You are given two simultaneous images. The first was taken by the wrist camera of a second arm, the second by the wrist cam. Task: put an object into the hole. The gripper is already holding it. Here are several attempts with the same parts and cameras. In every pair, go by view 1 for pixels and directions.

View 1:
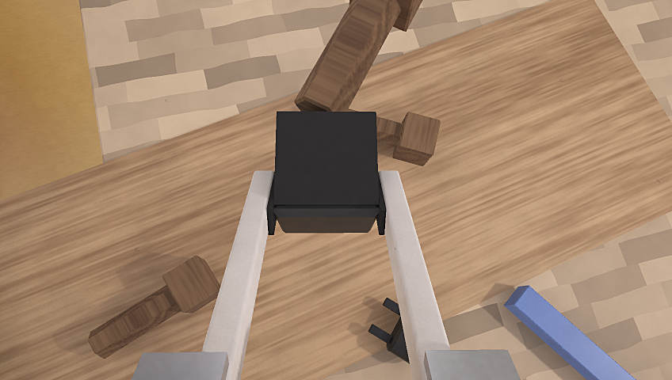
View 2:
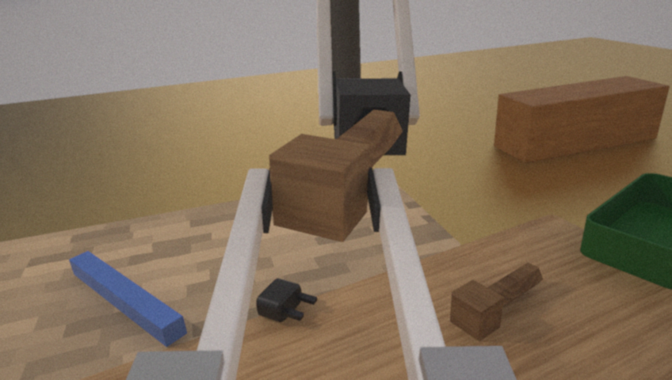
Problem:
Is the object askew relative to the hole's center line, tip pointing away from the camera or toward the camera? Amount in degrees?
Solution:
0°
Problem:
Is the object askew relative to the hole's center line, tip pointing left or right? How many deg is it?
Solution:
Left, 27°
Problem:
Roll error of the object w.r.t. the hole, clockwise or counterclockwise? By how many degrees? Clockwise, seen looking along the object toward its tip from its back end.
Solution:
0°
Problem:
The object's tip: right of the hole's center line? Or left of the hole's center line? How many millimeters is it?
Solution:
Left, 4.3 mm

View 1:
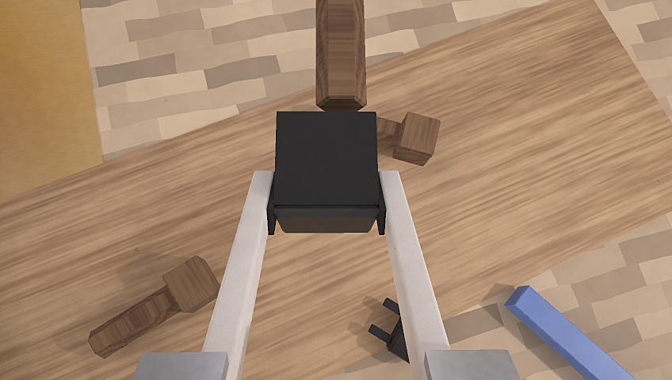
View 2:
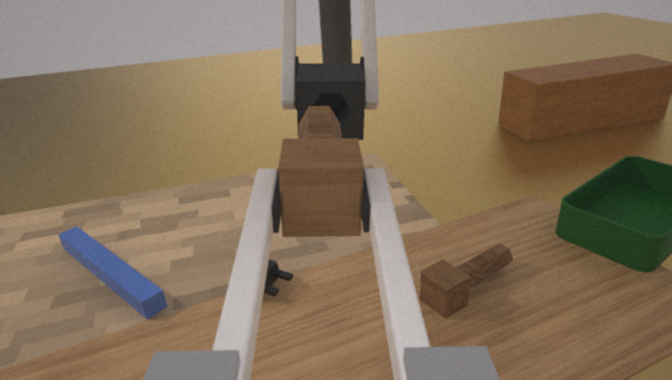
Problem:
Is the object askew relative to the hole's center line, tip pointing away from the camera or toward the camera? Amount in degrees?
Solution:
Away, 2°
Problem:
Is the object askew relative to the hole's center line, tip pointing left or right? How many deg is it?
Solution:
0°
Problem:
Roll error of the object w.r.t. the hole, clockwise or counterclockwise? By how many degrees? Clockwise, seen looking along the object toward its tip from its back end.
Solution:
0°
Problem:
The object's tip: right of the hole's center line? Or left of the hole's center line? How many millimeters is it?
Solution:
Right, 6.2 mm

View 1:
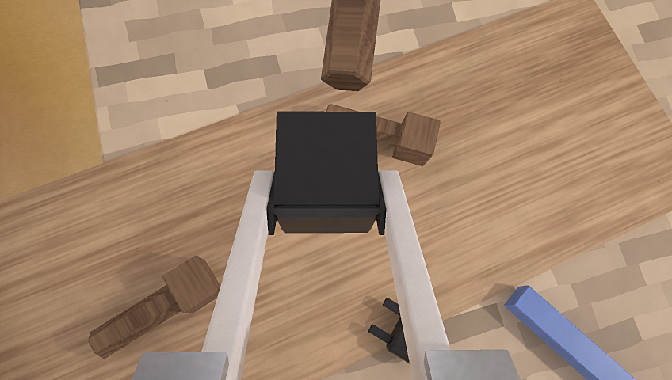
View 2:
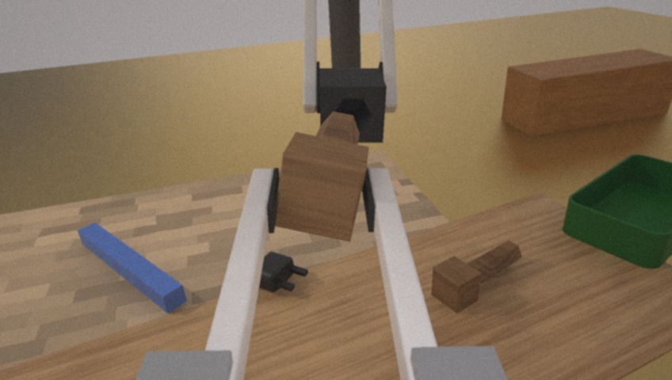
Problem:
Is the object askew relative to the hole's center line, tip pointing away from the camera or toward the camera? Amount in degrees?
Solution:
Away, 5°
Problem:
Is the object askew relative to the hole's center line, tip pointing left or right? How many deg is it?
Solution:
Left, 8°
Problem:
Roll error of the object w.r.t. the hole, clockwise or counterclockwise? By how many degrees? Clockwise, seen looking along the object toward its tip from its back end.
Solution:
Clockwise, 9°
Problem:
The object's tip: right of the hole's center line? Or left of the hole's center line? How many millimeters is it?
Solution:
Right, 7.9 mm
